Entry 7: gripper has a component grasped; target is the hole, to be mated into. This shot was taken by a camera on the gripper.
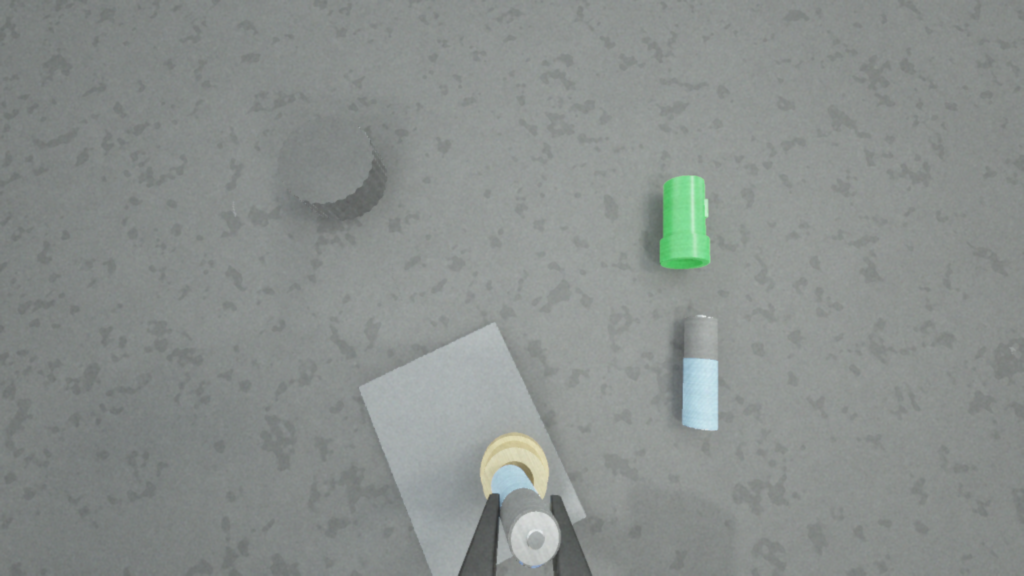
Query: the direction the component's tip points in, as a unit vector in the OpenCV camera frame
[-0.14, 0.20, 0.97]

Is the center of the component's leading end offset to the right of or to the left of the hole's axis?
Left

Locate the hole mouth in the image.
(514, 481)

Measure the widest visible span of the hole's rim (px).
42

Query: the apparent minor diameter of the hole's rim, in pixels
38

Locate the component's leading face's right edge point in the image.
(527, 483)

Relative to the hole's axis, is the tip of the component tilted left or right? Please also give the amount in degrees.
8° left

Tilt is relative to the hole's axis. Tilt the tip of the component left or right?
Right

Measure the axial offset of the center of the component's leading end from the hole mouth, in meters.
0.003

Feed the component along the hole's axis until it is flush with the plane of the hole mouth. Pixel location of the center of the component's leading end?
(509, 482)

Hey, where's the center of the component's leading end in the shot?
(509, 484)

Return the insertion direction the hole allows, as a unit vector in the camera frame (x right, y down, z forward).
[0.00, 0.19, 0.98]

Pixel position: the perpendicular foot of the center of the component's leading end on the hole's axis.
(514, 483)

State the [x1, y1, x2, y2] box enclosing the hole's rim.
[495, 461, 534, 502]

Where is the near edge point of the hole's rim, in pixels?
(514, 460)

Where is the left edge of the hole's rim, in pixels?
(495, 481)

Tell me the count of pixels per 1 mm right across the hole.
2.5

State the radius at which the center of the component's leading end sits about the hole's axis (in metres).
0.002
